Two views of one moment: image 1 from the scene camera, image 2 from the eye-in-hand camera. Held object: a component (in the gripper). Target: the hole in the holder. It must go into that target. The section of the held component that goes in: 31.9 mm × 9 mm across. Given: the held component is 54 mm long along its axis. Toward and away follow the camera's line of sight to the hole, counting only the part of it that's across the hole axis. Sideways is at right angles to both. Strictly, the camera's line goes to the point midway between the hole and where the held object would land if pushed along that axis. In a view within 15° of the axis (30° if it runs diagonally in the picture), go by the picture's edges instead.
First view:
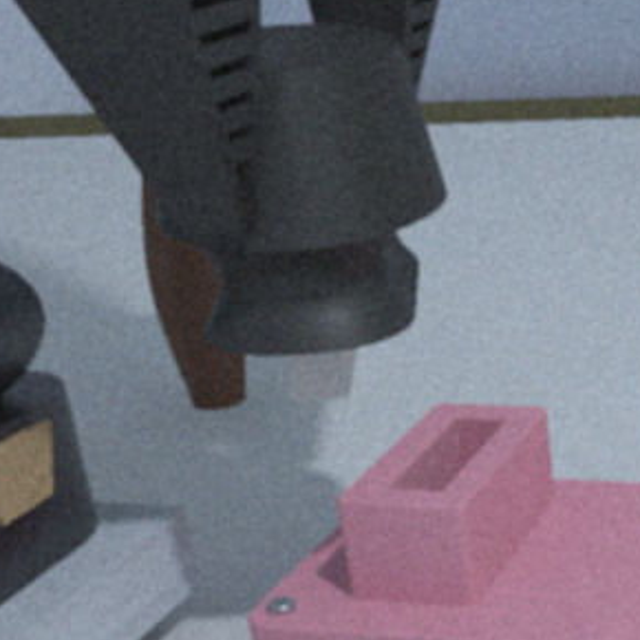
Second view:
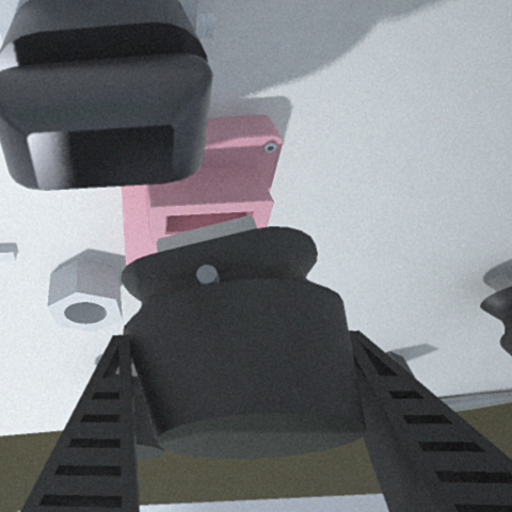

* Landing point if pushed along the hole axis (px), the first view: (344, 461)
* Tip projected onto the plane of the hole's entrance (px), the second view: (194, 194)
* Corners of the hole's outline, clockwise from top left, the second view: (167, 217), (254, 212), (250, 229), (166, 233)
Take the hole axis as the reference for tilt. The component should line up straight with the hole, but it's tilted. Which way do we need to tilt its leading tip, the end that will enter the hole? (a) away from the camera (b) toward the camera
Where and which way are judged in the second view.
a
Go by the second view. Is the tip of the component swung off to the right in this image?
Yes.
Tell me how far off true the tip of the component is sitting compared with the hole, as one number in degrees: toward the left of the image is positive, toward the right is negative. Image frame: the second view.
-1.8°
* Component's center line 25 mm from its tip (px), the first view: (309, 226)
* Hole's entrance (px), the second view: (209, 223)
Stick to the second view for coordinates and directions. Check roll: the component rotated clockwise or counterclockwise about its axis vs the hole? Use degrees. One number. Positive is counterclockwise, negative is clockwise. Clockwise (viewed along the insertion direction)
+21.2
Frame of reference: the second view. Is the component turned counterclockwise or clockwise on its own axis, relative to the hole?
Counterclockwise
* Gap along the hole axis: 18.0 mm
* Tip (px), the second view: (206, 234)
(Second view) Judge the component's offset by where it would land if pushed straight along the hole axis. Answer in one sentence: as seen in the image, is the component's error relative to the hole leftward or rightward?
Its error is leftward.
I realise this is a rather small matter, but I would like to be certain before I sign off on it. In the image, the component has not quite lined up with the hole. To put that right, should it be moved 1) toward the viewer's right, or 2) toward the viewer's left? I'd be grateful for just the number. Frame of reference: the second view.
1
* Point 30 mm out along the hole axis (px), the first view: (427, 290)
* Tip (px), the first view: (329, 366)
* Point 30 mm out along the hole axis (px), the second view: (231, 295)
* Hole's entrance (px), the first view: (448, 450)
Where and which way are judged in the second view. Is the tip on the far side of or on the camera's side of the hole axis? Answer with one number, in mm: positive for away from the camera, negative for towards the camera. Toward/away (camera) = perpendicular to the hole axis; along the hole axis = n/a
-18.1
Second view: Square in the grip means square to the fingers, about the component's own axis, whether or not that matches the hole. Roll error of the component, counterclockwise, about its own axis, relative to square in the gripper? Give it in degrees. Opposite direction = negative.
+19.9
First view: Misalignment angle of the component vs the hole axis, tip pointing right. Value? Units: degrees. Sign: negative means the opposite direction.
-1.1
